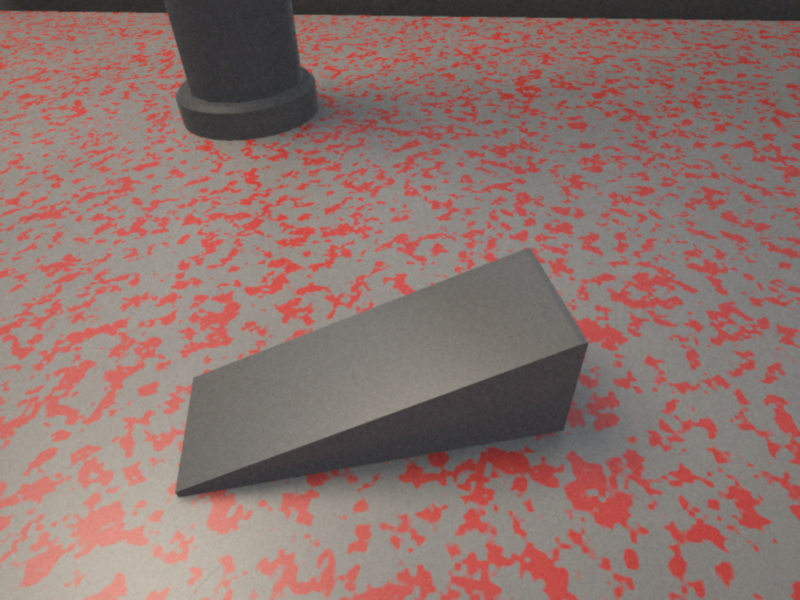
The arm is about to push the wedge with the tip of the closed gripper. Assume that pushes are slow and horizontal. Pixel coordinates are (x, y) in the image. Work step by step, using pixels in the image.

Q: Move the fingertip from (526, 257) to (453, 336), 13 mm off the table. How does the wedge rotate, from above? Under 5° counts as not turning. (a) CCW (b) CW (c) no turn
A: Center of mass: (418, 371)
Looking along the push, its line passes 1 mm left of the center of mass.
The fingertip meets that side 47° from head-on, so it slides along it, and the force ends up left of the center of mass.
That turns it clockwise.
Answer: b
